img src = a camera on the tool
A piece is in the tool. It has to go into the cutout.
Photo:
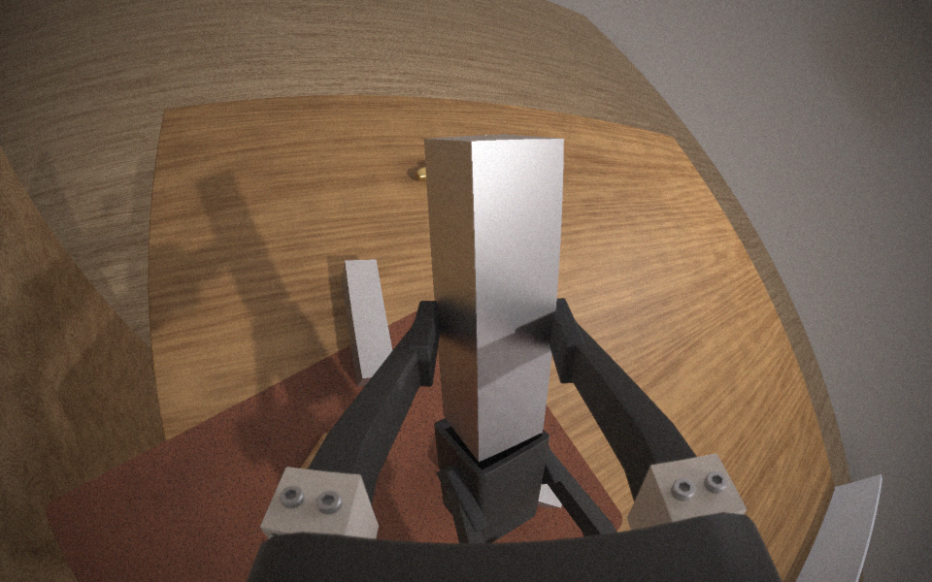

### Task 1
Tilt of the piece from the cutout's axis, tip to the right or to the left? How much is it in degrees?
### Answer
0°

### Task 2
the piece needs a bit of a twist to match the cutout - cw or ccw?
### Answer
ccw

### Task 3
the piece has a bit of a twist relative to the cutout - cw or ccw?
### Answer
cw

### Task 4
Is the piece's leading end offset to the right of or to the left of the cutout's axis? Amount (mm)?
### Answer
Right, 0.4 mm

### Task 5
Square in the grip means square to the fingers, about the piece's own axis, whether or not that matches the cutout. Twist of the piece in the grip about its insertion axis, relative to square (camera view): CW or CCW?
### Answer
CCW

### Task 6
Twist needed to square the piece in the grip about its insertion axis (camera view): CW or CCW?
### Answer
CW

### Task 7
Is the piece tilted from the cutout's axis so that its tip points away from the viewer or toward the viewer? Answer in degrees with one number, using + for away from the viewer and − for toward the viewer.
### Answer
0

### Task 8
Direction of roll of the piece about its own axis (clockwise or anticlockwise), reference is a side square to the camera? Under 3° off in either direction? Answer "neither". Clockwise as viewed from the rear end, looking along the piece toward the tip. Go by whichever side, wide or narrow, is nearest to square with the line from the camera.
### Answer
Anticlockwise

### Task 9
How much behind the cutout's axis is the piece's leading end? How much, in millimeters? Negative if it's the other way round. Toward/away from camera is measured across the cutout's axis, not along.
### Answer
-0.5

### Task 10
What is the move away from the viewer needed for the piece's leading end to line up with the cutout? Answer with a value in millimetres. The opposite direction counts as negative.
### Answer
0.5

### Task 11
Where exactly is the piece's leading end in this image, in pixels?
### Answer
(492, 424)

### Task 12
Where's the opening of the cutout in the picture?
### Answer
(491, 430)

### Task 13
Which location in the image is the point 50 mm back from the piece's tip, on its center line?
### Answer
(493, 329)

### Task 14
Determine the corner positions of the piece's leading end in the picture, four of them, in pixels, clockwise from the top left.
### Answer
(443, 415), (502, 392), (542, 432), (478, 461)

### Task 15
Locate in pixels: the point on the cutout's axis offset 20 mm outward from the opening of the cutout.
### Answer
(491, 398)

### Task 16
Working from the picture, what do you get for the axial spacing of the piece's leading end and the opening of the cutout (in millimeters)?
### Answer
4.7 mm

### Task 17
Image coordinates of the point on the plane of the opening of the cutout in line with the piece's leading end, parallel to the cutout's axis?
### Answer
(491, 431)
